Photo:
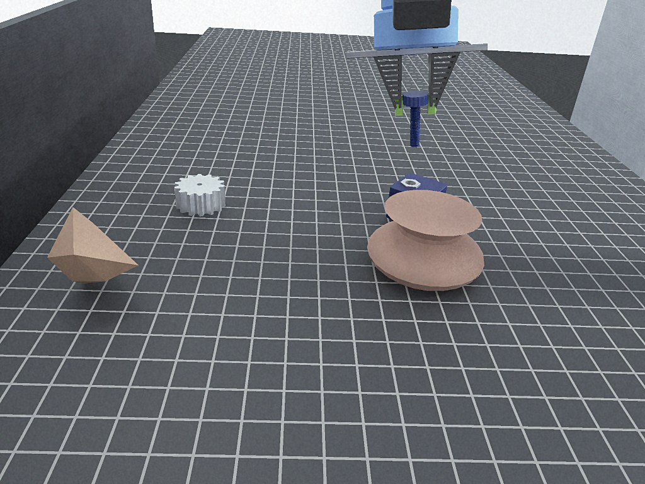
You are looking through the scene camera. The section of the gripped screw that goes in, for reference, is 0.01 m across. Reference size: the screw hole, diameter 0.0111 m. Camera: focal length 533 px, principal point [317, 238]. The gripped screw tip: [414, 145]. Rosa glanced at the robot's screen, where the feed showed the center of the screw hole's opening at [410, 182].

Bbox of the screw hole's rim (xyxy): [405, 180, 415, 185]
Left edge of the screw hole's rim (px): [405, 182]
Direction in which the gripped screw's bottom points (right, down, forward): [0.07, 0.86, 0.50]
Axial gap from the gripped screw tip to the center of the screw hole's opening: 41.2 mm
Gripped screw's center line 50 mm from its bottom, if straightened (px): [422, 95]
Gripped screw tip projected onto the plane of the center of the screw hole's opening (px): [408, 183]
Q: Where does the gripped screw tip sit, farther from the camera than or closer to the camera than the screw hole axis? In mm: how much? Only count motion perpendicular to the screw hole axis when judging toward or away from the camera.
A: Can't tell exactly from this view: probably between 10.0 mm closer and 1.0 mm farther. A closer look or another angle would help.
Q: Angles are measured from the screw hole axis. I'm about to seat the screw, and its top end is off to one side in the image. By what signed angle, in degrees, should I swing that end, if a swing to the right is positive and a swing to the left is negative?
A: 8°
